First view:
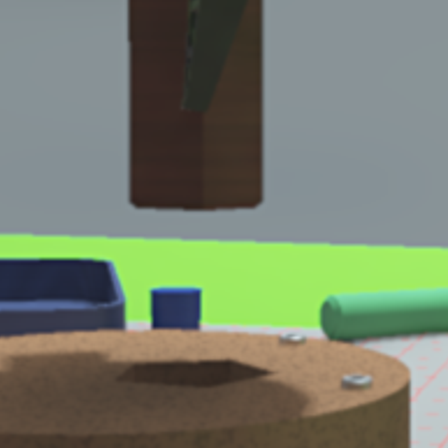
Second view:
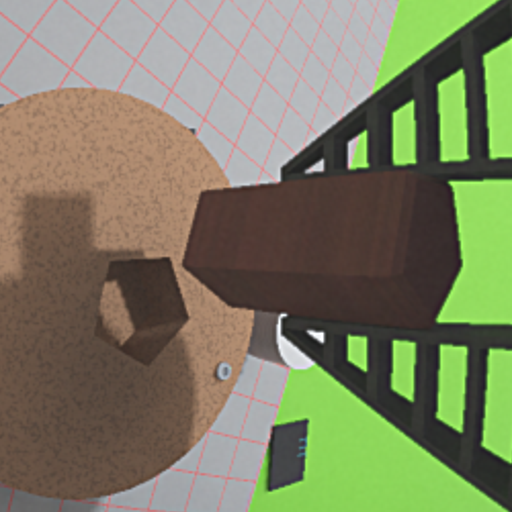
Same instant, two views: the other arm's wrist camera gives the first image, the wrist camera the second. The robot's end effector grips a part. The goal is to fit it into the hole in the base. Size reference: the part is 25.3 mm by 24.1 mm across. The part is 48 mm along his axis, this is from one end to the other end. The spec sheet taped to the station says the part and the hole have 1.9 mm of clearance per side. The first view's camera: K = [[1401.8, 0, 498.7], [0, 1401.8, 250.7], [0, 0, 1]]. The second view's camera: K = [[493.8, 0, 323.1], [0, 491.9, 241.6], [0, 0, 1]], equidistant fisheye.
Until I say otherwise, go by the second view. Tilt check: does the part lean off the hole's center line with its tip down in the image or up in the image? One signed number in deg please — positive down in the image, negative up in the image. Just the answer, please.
0

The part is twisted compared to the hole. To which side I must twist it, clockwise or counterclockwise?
Counterclockwise

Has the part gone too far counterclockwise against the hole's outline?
No

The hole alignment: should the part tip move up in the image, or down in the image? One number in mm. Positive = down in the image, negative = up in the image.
16

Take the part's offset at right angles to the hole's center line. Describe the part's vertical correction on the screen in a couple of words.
Move it down

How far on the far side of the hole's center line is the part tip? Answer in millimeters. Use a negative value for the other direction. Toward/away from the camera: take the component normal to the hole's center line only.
0

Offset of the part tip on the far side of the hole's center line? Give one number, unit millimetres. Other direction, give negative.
0

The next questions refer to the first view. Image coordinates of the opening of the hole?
[193, 372]

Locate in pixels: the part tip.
[194, 207]

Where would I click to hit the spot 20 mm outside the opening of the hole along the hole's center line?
[193, 265]

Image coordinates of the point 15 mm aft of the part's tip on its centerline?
[194, 130]

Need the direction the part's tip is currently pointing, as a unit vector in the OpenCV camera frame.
[-0.02, 1.00, 0.09]

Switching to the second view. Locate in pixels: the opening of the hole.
[143, 308]

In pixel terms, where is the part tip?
[225, 244]

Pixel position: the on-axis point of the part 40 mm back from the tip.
[393, 245]

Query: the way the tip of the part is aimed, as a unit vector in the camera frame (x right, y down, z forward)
[-0.80, 0.00, 0.60]

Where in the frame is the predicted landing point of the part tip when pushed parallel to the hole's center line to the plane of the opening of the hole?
[149, 244]

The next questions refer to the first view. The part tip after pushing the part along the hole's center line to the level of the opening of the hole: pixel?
[194, 357]
